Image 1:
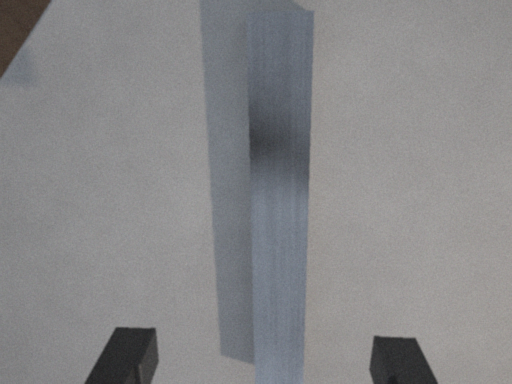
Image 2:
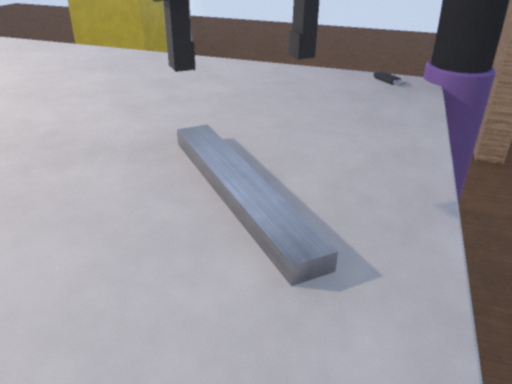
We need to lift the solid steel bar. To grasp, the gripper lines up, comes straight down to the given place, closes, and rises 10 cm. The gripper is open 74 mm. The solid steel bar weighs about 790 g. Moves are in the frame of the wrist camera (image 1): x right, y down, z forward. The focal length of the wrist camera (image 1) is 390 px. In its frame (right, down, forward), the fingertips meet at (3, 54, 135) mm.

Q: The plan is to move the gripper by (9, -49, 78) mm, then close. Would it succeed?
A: Yes.

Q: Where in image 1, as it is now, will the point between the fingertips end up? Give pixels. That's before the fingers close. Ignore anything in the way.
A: (276, 200)

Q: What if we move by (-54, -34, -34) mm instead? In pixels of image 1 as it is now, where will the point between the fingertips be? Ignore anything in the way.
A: (57, 268)

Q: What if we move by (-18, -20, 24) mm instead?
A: (219, 276)
